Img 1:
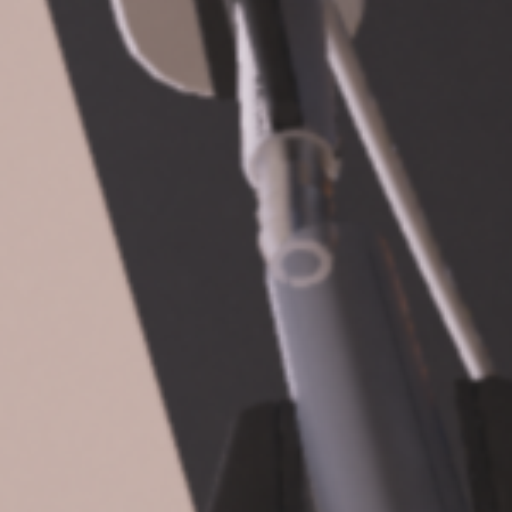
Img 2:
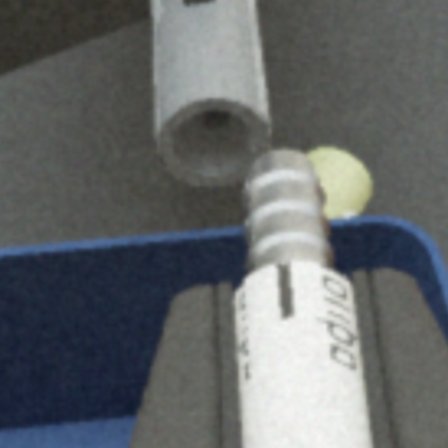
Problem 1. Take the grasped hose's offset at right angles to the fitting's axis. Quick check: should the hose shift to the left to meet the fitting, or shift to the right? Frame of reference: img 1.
It should shift to the left.

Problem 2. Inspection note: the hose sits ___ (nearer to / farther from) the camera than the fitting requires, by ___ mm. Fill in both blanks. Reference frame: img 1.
Nearer to, 8.0 mm

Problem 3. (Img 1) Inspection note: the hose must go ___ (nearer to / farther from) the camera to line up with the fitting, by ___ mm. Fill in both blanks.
Farther from, 8.0 mm

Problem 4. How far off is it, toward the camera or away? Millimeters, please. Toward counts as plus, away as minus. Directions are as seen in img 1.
+8.0 mm

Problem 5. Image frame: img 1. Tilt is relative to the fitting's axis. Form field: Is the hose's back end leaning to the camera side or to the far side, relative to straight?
The back end leans 2° to the camera side.

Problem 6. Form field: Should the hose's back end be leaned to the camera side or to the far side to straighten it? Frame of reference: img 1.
The back end should be leaned 2° to the far side.

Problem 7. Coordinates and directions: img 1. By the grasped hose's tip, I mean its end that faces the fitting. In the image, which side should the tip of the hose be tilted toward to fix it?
Right

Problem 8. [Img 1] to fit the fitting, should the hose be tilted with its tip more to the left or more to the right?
right

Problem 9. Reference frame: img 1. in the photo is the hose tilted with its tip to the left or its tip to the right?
left
